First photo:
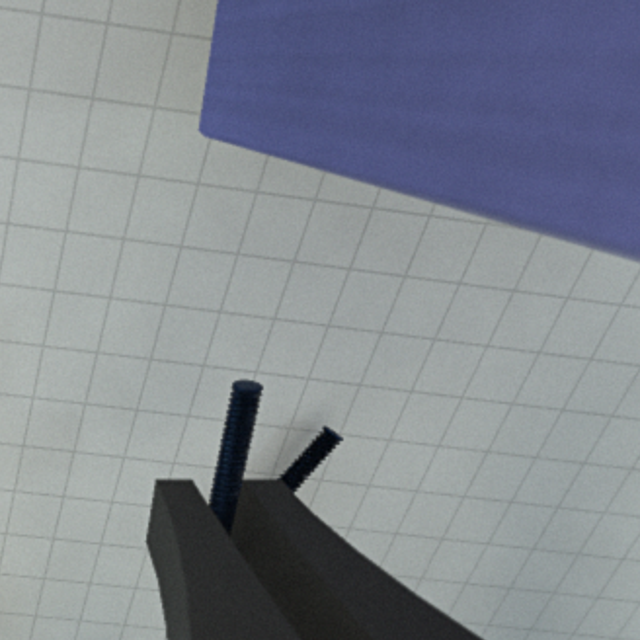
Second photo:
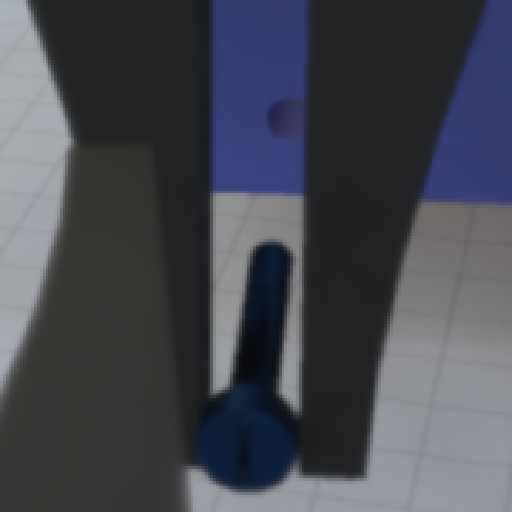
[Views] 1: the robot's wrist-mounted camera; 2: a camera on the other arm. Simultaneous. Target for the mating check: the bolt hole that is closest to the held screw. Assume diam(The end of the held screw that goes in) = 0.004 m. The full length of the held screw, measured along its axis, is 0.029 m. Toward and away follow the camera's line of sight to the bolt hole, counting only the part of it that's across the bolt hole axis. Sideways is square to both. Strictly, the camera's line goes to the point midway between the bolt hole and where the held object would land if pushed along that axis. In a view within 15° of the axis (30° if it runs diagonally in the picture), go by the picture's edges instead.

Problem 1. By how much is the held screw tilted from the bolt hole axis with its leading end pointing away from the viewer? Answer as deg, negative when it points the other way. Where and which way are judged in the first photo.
-0.3
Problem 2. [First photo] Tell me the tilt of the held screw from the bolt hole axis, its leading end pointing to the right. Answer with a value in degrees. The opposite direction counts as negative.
0.2
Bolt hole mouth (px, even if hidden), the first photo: (298, 142)
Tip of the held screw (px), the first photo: (248, 384)
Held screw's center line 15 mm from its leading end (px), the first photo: (226, 486)
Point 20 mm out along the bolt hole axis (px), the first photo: (261, 320)
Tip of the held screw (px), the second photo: (271, 258)
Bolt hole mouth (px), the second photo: (290, 119)
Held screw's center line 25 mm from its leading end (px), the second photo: (249, 422)
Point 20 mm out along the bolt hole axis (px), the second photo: (278, 213)
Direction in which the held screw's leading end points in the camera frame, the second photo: [0.17, -0.50, 0.85]
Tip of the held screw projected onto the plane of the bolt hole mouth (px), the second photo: (290, 119)
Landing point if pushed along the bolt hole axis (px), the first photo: (297, 142)
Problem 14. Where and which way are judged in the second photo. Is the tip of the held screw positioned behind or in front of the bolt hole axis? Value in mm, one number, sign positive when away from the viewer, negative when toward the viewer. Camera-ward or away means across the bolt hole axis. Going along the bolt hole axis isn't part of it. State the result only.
0.0
